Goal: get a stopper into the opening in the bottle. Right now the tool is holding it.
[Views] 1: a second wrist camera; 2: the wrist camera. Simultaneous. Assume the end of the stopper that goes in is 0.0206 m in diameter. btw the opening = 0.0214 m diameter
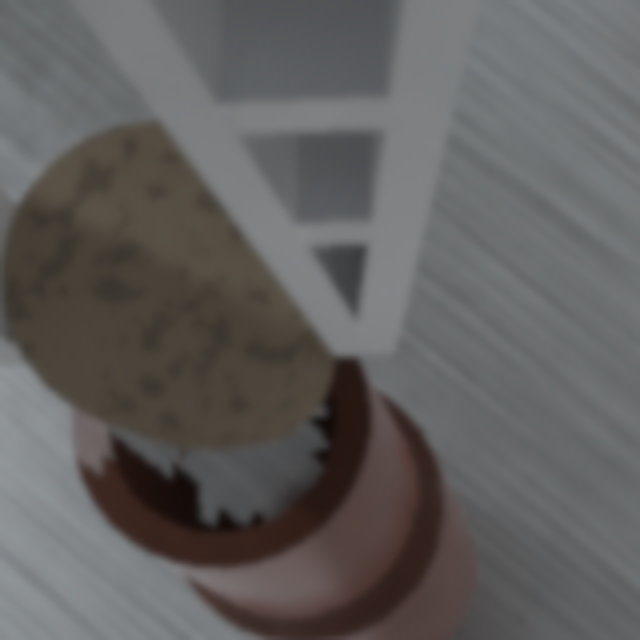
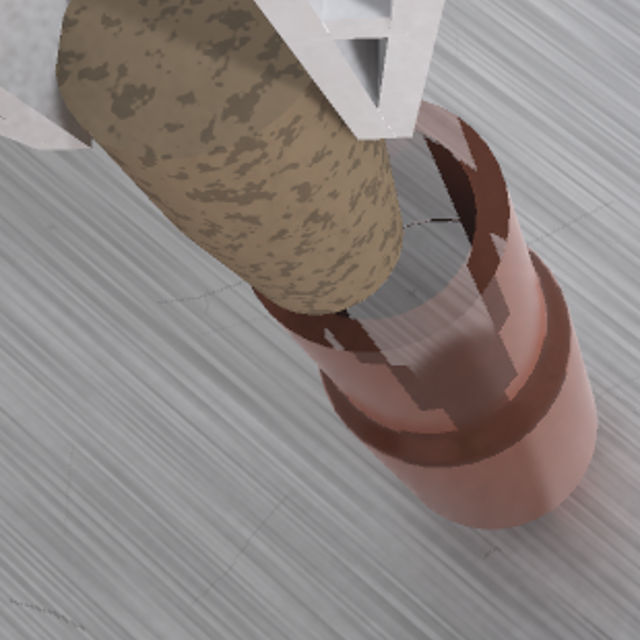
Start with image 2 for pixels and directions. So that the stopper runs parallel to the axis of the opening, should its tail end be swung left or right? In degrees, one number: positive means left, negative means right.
-3
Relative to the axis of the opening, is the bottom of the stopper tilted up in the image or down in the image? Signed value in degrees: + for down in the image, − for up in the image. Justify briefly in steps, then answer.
Bottom at (324, 240)
30 mm back along its center line: (223, 80)
If it were straight, that would be at (237, 115)
The difference has a component of 36.8 px up in the image
At about 11.44 px/mm, that's 36.8 / 11.44 = 3.2 mm
Its tail end leans asin(3.2 / 30) = 6° that way, so its bottom points down in the image
Final answer: +6
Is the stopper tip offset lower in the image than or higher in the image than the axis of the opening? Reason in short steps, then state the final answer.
Bottom at (324, 240), opening at (373, 219)
Gap along the axis ≈ 5.9 mm
Pushed straight in, it lands at (338, 259)
Its miss has a component of 39.6 px down in the image
Scale that way ≈ 9.22 px/mm
Offset = 39.6 / 9.22 = 4.3 mm
Final answer: lower
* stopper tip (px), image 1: (246, 359)
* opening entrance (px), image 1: (221, 420)
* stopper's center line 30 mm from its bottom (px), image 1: (180, 295)
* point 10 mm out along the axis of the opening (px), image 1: (196, 394)
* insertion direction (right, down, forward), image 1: [0.00, 0.17, 0.99]
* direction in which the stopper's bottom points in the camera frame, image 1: [-0.05, 0.06, 1.00]
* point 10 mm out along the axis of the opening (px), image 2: (352, 183)
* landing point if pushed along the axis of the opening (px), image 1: (259, 376)
